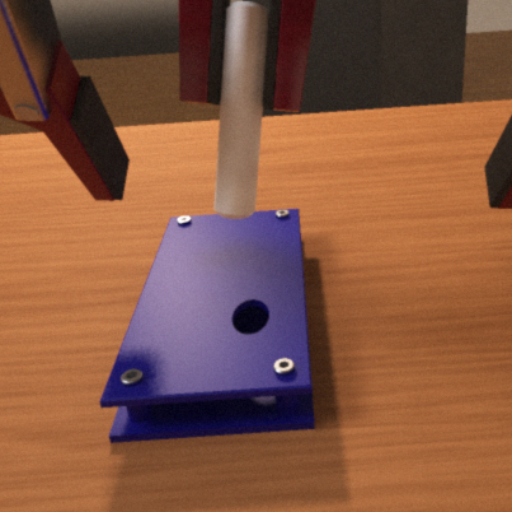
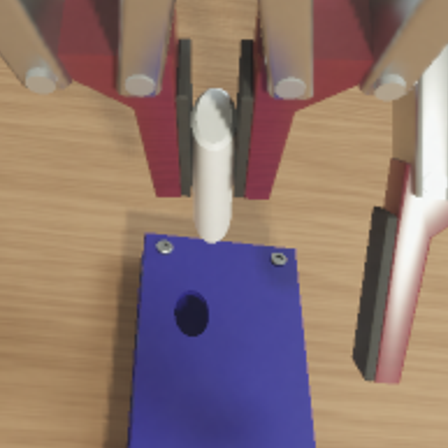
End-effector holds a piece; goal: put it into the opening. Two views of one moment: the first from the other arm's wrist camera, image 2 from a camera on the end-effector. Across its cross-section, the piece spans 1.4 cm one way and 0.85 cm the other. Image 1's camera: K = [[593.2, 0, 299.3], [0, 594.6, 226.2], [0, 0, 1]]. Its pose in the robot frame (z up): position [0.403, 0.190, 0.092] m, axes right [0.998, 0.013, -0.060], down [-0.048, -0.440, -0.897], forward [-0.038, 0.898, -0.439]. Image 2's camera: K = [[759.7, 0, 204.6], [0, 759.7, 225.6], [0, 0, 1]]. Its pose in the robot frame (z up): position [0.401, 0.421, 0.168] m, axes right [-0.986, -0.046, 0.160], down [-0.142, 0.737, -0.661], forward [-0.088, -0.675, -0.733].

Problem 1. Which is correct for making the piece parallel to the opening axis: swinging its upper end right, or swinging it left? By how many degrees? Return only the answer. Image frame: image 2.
6° right
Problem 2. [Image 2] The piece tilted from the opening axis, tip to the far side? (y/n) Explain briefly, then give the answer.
If it were straight, the piece would be seen about 44° from end-on
It's seen about 27° from end-on
Its upper end leans 44 - 27 = 17° to the near side, so its tip points to the far side
Final answer: Yes
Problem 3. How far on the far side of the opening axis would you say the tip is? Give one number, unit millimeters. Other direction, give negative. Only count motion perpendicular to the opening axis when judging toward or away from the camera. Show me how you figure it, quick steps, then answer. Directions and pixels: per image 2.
Image 2: tip at (212, 216), opening at (191, 313)
Image 1: tip at (234, 214), opening at (250, 316)
Let g be the gap along the axis, d the offset away from image 2's camera, and s the offset to the right in image 2
s ≈ -0.9 mm
In image 2 it looks 22.6 mm out along the axis: 0.59 g + 0.81 d = 22.6
In image 1 it looks 21.1 mm out along the axis: 0.83 g - 0.54 d + 0.16 s = 21.1
Solving: g = 29.7 mm, d = 6.3 mm
Final answer: 6.3
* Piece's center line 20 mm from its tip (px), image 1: (241, 116)
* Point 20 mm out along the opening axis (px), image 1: (242, 241)
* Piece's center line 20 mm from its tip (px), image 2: (213, 173)
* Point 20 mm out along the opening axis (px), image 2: (204, 263)
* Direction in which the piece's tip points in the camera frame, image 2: [0.00, 0.44, 0.90]
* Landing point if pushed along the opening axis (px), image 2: (193, 293)
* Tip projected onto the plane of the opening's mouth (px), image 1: (248, 331)
